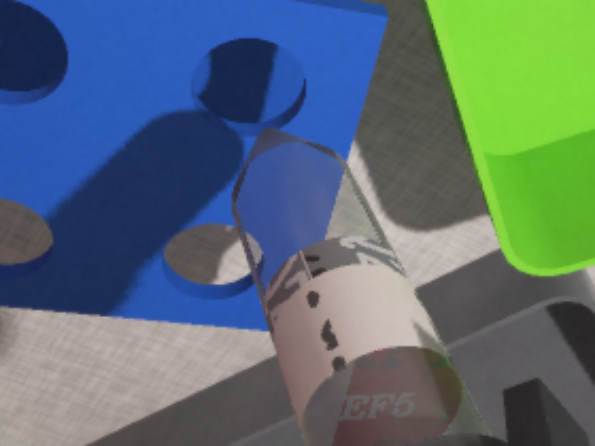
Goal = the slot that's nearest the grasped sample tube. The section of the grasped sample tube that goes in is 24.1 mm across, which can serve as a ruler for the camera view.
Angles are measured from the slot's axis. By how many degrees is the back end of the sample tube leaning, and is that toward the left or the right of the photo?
10°, toward the right.
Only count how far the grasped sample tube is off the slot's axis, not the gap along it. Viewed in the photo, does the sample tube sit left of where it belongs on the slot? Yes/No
No
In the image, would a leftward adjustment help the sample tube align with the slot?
Yes
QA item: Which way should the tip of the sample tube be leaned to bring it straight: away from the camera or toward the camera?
The tip should be leaned 3° toward the camera.
